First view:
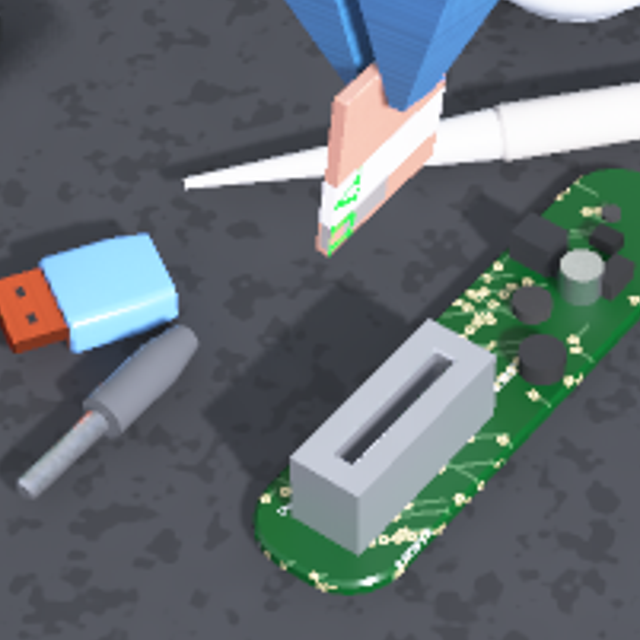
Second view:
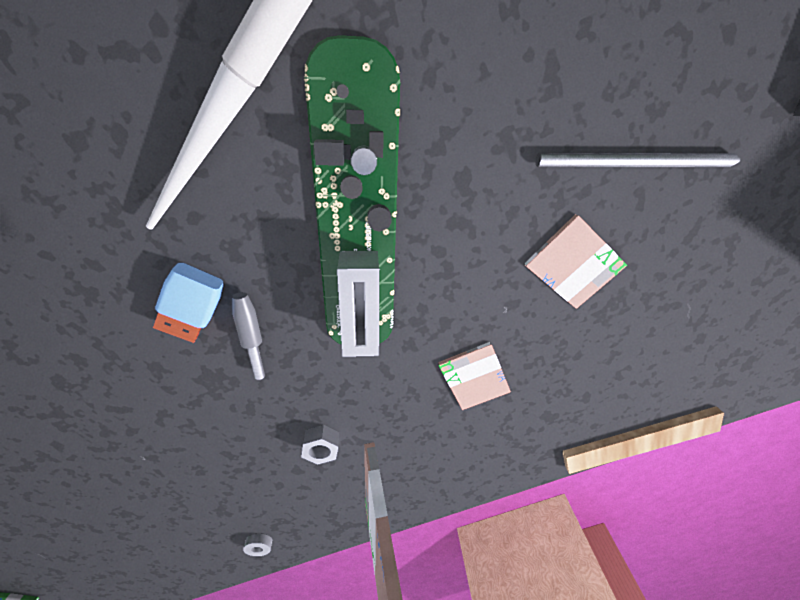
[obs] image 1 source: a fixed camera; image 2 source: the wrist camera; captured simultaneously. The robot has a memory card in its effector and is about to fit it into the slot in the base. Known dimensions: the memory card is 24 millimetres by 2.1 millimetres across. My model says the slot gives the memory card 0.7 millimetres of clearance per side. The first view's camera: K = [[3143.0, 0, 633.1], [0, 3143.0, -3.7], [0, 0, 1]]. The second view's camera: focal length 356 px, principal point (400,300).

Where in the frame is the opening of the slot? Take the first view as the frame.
(394,405)

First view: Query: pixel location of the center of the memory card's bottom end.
(375,201)

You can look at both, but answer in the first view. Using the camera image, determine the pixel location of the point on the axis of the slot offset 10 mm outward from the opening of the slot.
(394,361)

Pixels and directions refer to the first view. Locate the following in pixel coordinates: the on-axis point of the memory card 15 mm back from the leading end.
(385,132)

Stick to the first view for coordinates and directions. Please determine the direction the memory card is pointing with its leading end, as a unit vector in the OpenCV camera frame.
[-0.15, 0.67, 0.72]

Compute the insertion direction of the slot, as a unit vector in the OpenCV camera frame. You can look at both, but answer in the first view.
[-0.05, 0.75, 0.66]

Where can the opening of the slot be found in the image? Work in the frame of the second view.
(359,315)

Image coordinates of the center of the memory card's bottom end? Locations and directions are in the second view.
(369,476)

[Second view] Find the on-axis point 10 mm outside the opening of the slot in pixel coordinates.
(359,333)

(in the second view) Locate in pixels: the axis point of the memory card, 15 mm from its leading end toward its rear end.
(381,551)

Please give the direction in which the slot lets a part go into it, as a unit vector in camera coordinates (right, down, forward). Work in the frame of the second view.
[-0.09, -0.52, 0.85]

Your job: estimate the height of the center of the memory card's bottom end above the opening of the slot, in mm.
52.1 mm

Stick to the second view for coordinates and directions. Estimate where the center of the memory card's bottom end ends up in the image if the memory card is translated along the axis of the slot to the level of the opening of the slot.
(367,334)

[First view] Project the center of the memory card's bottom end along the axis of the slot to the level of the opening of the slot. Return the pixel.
(376,446)

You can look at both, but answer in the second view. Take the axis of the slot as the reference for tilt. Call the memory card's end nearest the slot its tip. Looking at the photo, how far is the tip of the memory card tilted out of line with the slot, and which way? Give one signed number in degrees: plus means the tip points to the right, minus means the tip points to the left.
-8°

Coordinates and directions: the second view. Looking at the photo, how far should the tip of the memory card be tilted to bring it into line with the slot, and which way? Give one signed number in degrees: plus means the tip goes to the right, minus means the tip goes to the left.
8°

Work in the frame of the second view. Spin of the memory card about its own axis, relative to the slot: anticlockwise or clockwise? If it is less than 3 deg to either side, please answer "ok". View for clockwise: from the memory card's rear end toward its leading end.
ok

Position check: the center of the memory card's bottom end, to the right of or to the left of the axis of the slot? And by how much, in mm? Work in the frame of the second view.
right, 2.7 mm

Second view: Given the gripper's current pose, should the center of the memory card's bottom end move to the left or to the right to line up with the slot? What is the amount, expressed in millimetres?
left, 2.7 mm

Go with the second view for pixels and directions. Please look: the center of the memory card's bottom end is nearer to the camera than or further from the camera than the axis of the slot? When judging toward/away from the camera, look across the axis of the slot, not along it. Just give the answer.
further

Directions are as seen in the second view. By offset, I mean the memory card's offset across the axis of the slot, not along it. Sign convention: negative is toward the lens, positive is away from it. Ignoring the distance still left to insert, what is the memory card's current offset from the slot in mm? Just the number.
8.0

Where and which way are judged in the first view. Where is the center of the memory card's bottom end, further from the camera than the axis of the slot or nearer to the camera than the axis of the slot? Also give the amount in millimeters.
nearer, 7.9 mm
